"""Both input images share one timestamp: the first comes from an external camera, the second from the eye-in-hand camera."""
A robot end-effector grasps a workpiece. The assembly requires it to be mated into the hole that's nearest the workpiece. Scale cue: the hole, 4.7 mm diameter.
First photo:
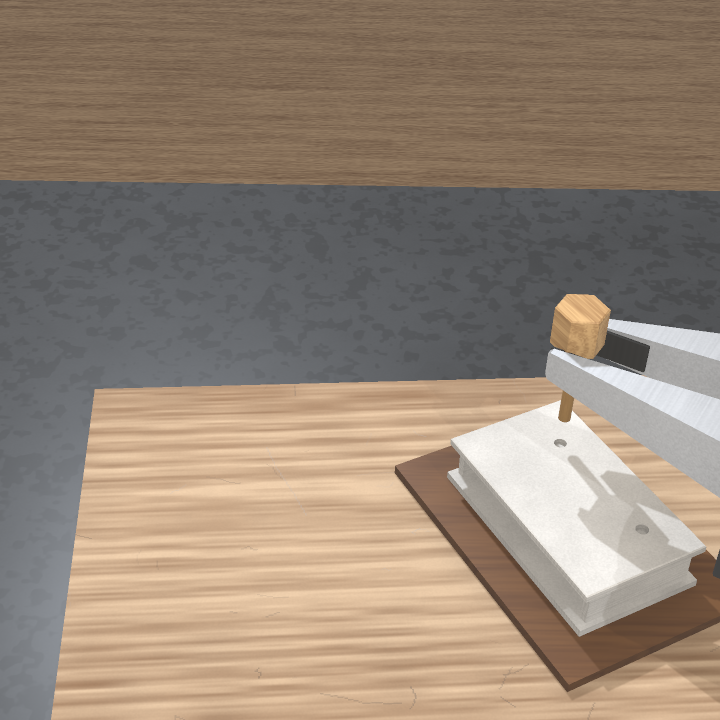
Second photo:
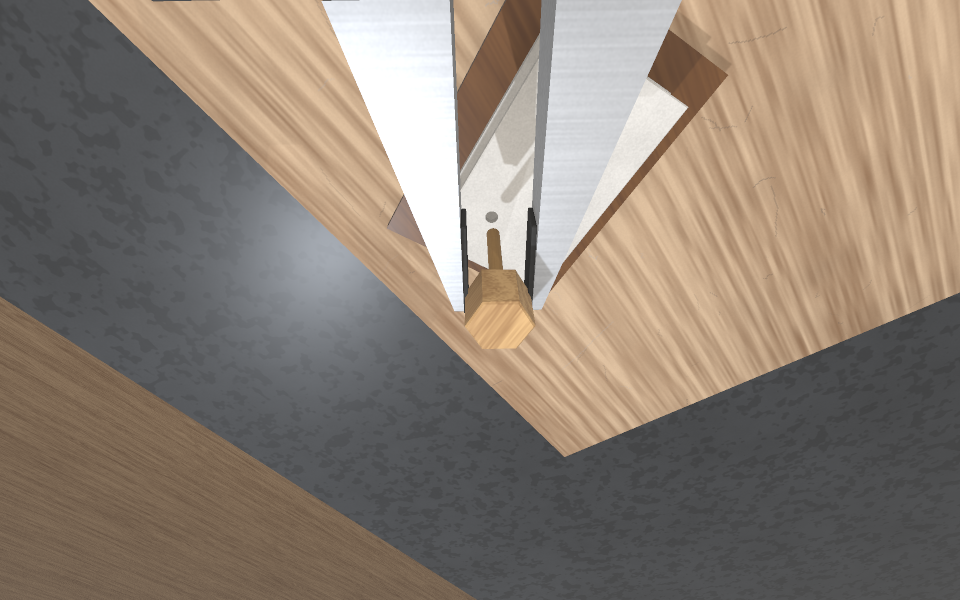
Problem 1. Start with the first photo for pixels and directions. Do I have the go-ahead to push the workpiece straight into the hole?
Yes. It's lined up and straight, so slide it straight in.
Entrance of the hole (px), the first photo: (560, 443)
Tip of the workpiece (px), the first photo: (564, 418)
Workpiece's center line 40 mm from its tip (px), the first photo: (579, 330)
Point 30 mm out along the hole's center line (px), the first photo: (570, 380)
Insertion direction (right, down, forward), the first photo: [-0.03, 0.78, 0.63]
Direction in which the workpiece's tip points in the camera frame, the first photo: [-0.03, 0.78, 0.63]
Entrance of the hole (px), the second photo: (491, 217)
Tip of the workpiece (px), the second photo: (493, 233)
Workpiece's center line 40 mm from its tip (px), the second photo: (498, 304)
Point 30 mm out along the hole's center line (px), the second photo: (495, 261)
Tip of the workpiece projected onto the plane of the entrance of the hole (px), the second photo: (491, 217)
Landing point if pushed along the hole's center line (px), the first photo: (560, 443)
